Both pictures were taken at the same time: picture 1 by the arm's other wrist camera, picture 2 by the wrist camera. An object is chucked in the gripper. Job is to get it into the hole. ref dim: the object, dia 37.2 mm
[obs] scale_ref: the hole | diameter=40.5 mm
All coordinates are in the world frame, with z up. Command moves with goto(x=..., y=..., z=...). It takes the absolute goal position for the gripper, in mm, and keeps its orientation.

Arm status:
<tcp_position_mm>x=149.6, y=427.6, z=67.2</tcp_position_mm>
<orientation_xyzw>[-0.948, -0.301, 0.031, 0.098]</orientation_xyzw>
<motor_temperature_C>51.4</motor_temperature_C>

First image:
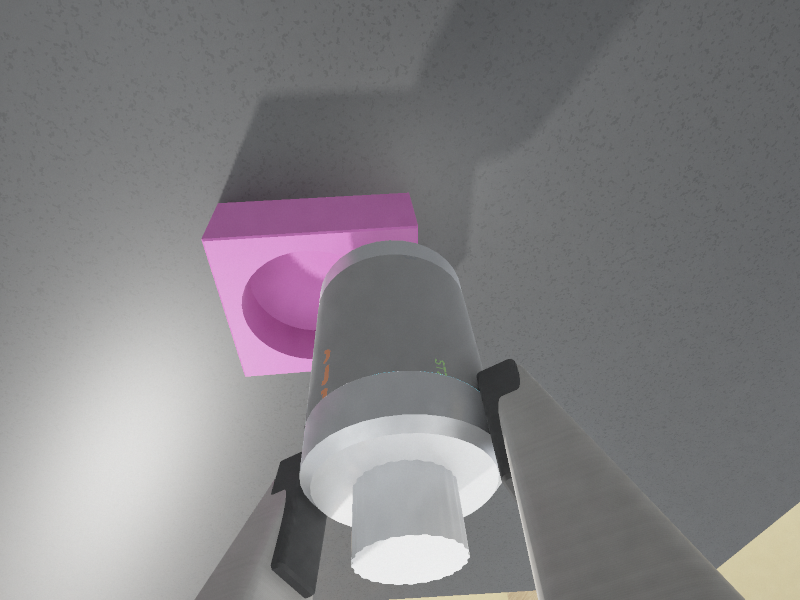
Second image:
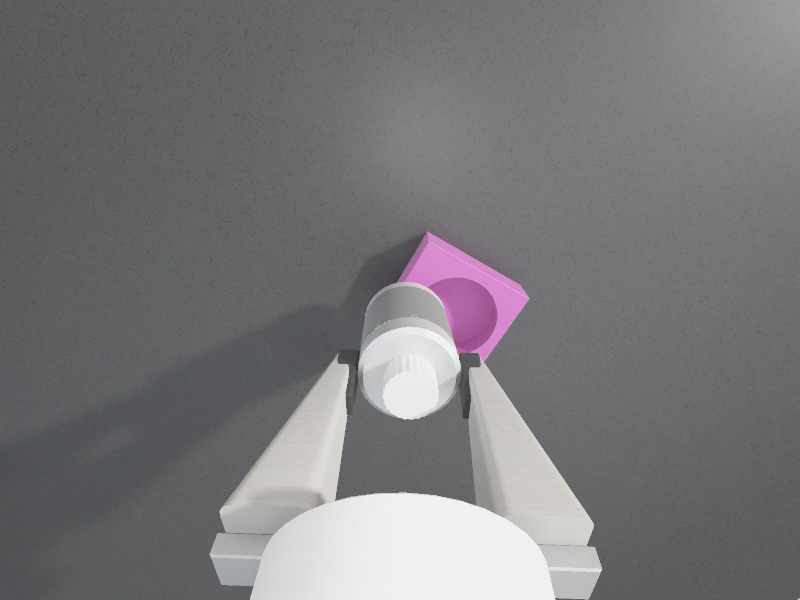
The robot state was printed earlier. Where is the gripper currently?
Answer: x=149.6, y=427.6, z=67.2
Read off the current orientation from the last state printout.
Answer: [-0.948, -0.301, 0.031, 0.098]
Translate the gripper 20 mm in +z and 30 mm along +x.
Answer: goto(x=179.6, y=427.6, z=87.2)
